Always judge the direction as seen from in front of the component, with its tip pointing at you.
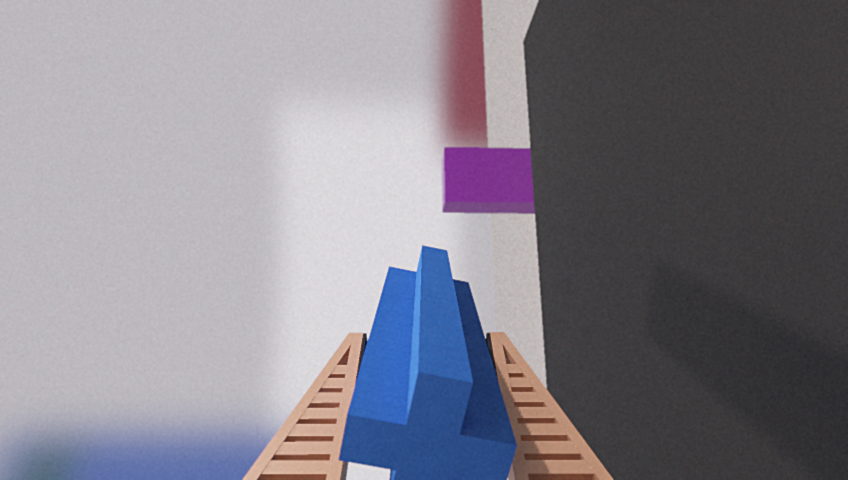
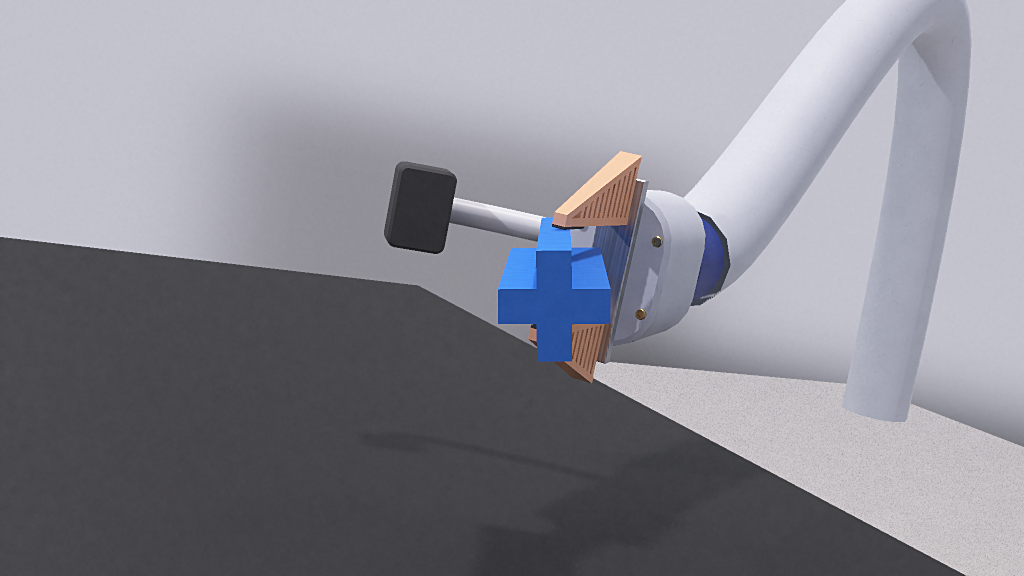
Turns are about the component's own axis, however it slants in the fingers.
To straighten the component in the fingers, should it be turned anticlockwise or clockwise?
clockwise
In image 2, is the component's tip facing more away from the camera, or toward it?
toward
